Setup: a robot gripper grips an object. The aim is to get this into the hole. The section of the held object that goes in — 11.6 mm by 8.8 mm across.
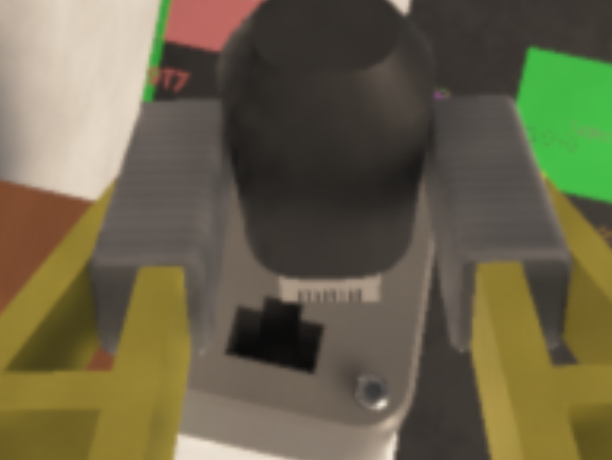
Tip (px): [329, 276]
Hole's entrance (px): [275, 339]
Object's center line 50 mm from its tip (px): [325, 36]
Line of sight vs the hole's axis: 21°
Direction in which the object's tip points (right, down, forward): [0.02, 0.54, 0.84]
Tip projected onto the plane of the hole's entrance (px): [320, 316]
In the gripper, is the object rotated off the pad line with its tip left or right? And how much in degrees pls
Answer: 0°
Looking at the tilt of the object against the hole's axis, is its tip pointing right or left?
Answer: Right
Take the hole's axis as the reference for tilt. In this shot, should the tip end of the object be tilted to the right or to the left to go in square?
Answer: It should be tilted to the left.
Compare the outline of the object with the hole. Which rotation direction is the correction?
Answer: Clockwise
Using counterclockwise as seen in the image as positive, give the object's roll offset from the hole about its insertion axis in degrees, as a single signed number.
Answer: 12
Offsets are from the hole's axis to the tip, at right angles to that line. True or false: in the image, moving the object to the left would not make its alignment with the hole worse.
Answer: True
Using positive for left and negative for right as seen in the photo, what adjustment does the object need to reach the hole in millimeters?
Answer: +5 mm
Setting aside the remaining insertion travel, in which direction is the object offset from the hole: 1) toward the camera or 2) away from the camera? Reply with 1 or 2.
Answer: 2
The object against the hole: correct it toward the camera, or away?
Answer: toward the camera
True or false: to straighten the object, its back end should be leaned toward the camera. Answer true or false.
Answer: false
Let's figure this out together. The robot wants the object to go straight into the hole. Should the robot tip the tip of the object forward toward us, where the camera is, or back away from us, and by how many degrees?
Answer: Forward toward us, 3 degrees.
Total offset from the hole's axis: 7 mm
